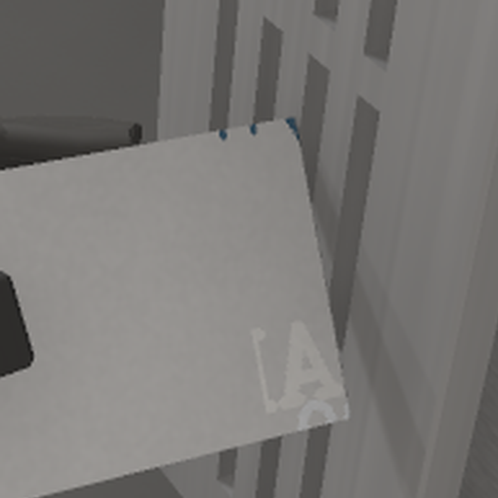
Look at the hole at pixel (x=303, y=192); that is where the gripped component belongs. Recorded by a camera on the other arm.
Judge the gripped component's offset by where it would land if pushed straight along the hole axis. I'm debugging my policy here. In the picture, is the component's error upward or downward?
Downward

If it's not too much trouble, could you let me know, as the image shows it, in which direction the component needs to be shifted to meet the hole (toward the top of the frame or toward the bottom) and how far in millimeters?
Toward the top of the frame, 6.0 mm

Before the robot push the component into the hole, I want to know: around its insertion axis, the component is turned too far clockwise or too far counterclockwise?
Too far counterclockwise

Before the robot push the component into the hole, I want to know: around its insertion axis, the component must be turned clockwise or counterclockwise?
Clockwise

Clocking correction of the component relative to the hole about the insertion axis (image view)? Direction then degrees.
CW 38.0 deg

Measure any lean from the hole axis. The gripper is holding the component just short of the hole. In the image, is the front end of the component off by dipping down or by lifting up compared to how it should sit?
down

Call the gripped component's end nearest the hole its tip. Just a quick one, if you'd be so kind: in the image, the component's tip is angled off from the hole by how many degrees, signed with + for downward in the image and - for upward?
+6.7°

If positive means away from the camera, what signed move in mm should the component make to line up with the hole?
+0.8 mm

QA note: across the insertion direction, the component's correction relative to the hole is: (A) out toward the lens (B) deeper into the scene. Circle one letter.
B

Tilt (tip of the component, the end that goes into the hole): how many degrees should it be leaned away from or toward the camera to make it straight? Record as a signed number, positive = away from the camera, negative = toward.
3.2°

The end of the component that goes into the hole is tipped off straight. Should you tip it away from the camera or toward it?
away
